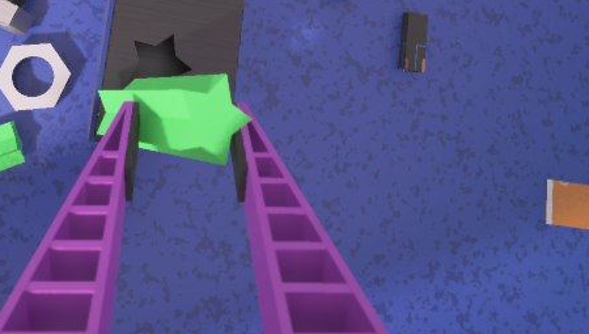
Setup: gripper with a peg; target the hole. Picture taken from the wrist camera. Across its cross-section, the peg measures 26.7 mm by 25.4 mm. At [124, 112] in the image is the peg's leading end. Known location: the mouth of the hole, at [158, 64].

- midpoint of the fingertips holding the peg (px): [184, 117]
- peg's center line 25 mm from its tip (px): [153, 114]
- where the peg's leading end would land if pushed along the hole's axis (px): [122, 111]
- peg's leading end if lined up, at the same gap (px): [162, 63]
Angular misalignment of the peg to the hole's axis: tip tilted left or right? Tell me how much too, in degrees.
20° left
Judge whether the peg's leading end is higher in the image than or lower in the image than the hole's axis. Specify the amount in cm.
2.0 cm lower
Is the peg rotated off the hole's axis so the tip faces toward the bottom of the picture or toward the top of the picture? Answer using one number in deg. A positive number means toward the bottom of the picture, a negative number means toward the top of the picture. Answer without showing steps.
0
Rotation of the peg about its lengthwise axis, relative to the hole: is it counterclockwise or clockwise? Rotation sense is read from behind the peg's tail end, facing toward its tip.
counterclockwise
